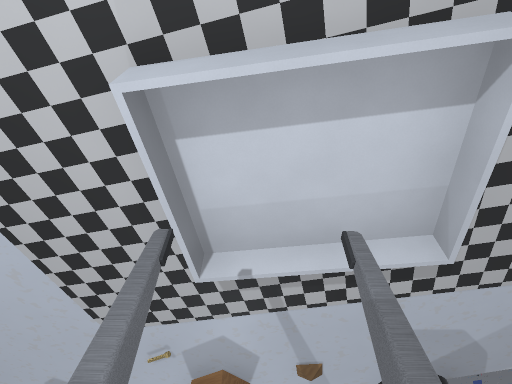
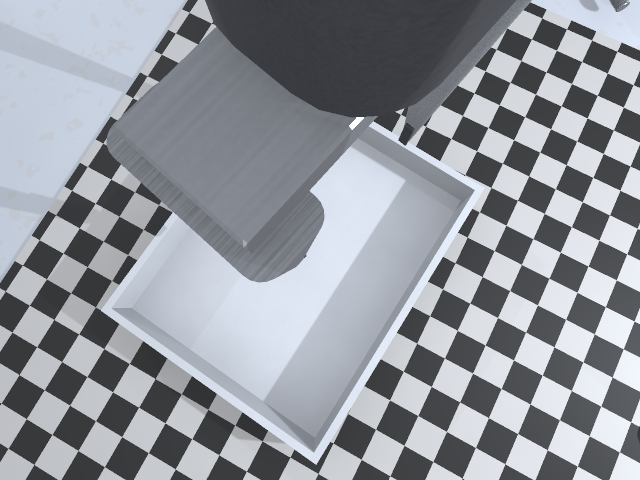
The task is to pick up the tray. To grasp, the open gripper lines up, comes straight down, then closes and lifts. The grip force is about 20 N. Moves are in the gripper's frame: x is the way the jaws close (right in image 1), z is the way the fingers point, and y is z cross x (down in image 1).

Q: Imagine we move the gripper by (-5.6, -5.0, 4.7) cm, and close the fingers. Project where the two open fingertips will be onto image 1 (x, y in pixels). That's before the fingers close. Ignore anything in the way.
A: (49, 69) and (207, 70)

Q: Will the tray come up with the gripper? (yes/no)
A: no

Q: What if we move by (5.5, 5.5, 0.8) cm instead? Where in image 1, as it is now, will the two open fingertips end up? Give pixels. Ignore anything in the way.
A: (295, 293) and (421, 295)

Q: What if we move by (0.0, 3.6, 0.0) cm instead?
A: (186, 285) and (327, 287)

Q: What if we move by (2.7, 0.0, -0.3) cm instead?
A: (238, 238) and (410, 240)

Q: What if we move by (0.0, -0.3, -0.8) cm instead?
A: (167, 242) and (347, 244)

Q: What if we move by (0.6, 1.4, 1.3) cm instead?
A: (196, 233) and (341, 234)

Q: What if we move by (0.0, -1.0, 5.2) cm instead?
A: (193, 146) and (323, 147)

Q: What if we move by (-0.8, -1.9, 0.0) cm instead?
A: (142, 195) and (327, 197)

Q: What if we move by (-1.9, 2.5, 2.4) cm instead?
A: (156, 232) and (286, 234)
